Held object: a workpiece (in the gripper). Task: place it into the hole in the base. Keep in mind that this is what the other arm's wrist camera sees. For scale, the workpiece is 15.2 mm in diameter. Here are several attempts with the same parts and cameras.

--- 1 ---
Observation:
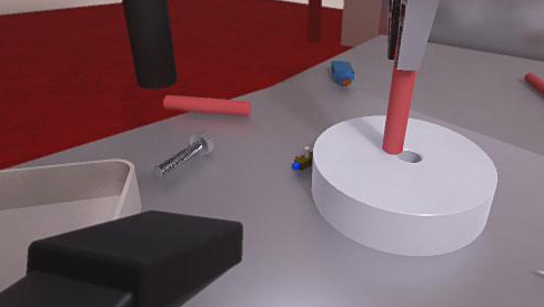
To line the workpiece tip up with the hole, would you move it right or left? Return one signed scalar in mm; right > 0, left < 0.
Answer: 12.9
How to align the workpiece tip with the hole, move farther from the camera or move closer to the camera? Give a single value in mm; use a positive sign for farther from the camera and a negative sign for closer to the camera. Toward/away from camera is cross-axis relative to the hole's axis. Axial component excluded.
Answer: -1.1

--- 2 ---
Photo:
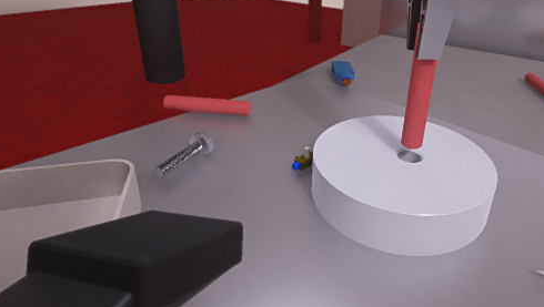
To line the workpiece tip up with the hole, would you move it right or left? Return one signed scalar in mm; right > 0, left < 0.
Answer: 0.0
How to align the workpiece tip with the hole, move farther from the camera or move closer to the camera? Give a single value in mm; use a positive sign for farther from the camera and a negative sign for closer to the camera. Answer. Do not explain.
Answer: 0.0

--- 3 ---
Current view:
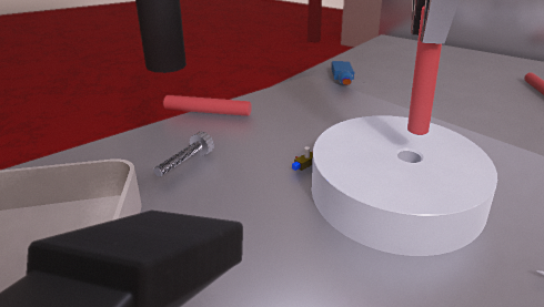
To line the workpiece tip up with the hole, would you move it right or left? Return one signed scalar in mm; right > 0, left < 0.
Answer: -2.9
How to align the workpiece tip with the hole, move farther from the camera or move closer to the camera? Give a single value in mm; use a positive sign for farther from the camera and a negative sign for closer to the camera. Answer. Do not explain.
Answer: -4.5

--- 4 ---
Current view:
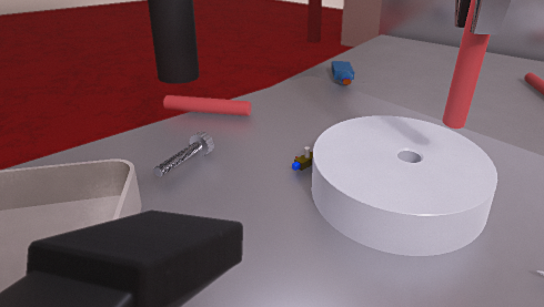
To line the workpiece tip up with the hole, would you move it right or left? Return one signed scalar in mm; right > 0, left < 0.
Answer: -25.1
